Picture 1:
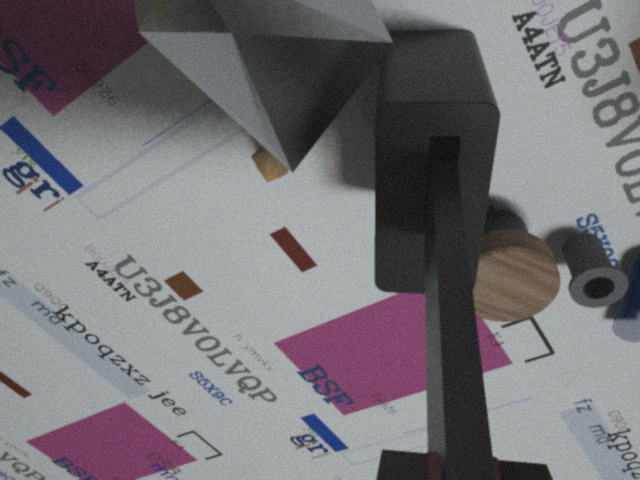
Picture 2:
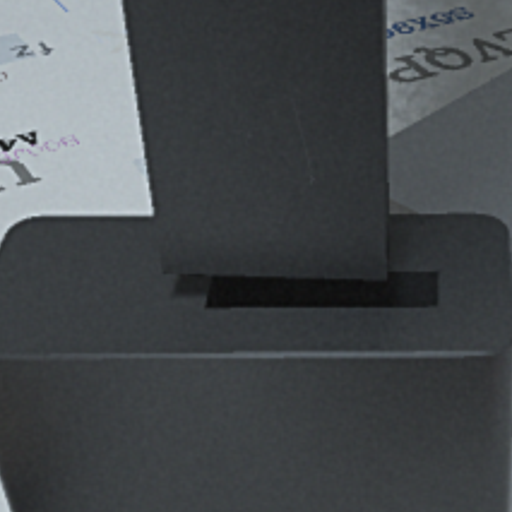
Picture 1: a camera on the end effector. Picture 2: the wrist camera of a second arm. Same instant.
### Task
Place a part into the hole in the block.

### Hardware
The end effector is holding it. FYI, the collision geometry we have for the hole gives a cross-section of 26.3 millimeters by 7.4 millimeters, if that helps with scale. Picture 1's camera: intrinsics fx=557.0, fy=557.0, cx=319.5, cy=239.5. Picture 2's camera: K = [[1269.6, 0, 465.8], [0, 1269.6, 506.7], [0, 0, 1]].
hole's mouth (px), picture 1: (441, 182)
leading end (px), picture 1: (439, 204)
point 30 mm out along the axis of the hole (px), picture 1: (448, 253)
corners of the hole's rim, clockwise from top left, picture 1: (430, 135), (460, 135), (451, 223), (424, 223)
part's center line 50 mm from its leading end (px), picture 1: (448, 345)
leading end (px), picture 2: (277, 264)
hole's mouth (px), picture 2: (323, 289)
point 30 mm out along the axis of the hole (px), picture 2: (301, 30)
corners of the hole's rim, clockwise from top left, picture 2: (212, 272), (438, 271), (438, 307), (204, 308)
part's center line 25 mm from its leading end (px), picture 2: (260, 45)
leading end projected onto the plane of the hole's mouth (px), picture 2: (280, 288)
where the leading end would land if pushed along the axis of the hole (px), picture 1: (439, 198)
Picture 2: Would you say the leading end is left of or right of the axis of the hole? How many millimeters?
left, 4.9 mm
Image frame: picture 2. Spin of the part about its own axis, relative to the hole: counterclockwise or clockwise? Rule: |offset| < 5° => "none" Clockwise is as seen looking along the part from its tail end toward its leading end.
none
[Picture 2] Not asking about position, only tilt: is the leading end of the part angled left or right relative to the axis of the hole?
left
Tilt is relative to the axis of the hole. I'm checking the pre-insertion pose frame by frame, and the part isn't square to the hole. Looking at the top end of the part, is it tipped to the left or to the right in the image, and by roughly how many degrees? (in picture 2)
To the right, about 2°
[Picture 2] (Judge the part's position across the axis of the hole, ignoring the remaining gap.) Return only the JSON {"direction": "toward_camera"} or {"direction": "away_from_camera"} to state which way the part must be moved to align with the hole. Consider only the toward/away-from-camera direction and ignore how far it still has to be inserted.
{"direction": "toward_camera"}
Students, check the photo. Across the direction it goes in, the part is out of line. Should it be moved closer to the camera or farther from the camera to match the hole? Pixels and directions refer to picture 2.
Closer
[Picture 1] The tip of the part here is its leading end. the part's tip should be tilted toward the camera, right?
yes
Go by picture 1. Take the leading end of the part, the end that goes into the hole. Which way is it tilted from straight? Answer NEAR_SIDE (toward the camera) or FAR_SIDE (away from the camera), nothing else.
FAR_SIDE
